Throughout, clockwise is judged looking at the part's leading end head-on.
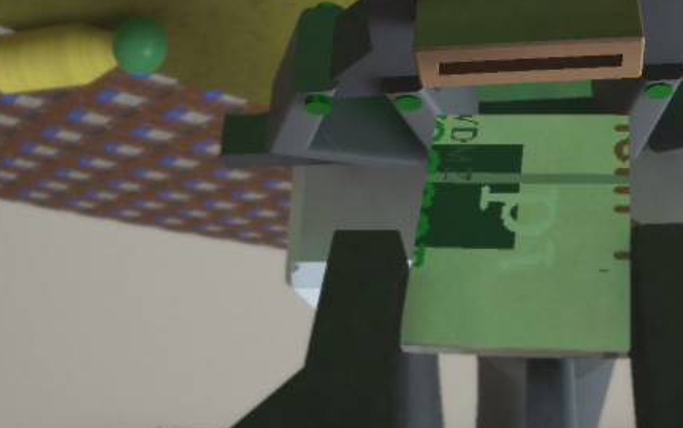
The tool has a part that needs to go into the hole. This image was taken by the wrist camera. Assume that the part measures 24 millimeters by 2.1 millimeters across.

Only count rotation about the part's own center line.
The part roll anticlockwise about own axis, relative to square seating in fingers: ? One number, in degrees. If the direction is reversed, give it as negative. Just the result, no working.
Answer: -4
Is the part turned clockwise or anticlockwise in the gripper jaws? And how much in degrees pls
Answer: clockwise, 4°
